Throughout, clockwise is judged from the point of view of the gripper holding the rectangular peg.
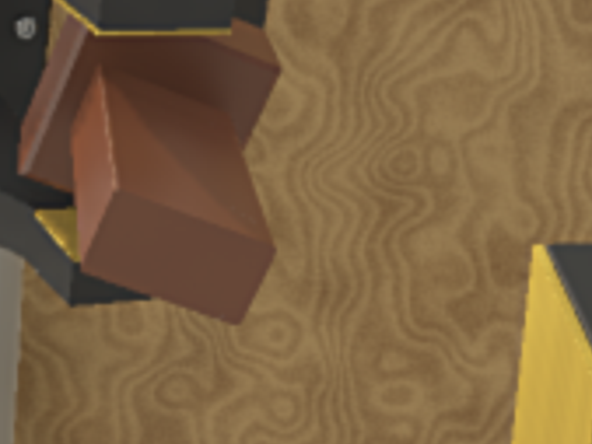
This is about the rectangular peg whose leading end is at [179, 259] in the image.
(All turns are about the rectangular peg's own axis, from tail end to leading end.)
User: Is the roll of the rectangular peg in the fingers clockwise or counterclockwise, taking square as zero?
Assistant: counterclockwise
